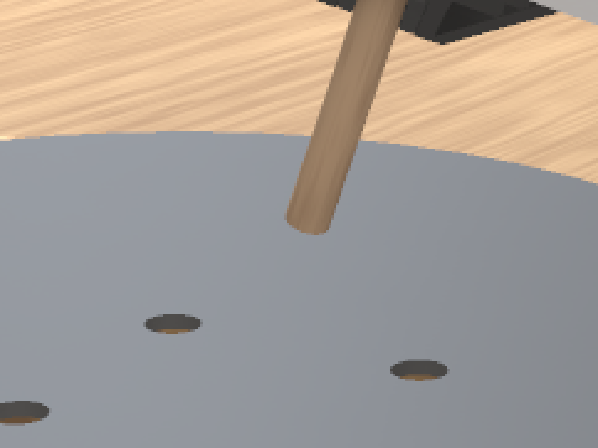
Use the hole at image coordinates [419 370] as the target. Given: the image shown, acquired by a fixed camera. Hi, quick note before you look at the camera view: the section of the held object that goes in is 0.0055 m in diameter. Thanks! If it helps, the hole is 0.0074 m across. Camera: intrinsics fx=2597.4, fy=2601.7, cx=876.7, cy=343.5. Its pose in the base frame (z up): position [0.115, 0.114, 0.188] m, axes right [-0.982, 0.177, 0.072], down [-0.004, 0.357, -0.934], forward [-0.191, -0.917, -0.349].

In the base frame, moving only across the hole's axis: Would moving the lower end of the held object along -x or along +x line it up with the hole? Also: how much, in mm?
14.0 mm -x
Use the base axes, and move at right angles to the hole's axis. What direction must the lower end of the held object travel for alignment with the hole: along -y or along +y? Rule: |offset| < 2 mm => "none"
-y
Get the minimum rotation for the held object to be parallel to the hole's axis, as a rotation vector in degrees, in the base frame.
[13, 16, 0]
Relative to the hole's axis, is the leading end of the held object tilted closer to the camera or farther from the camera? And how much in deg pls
13° farther
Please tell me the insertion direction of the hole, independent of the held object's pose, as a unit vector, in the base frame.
[0.00, 0.00, -1.00]
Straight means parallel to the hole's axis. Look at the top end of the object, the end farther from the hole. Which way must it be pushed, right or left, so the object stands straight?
Left
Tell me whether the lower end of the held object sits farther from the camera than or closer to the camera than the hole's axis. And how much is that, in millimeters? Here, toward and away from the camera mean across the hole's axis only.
5.8 mm closer
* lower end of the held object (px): [307, 221]
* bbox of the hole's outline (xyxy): [390, 359, 448, 380]
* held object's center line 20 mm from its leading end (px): [353, 85]
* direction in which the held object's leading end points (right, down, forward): [-0.38, 0.79, 0.47]
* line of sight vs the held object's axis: 59°
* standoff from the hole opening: 21.9 mm
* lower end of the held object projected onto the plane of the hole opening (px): [307, 386]
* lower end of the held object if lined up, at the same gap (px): [421, 208]
